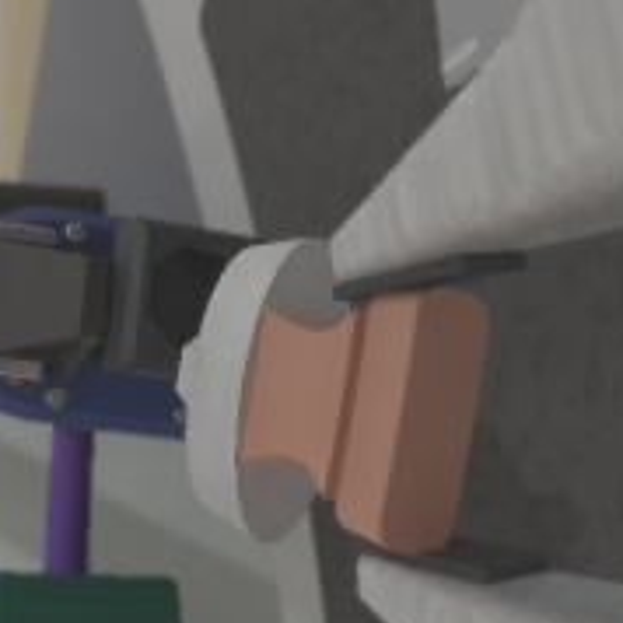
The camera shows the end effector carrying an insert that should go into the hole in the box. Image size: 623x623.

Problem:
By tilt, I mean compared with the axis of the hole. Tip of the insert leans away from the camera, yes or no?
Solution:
Yes
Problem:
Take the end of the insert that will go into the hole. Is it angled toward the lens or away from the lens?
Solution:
Away from the lens
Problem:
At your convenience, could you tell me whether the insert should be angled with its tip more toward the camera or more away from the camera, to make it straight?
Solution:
Toward
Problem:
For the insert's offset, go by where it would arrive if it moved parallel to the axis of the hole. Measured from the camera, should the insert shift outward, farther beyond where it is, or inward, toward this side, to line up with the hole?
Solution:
Outward
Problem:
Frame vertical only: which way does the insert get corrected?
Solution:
Toward the top
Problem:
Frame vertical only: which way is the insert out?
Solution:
Toward the bottom
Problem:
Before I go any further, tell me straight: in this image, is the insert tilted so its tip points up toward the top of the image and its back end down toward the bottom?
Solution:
Yes
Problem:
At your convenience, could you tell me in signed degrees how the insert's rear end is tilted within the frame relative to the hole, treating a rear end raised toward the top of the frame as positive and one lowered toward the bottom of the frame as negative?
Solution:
-4°
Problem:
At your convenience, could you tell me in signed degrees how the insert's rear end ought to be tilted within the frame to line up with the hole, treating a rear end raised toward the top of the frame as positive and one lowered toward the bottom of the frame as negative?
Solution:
+4°
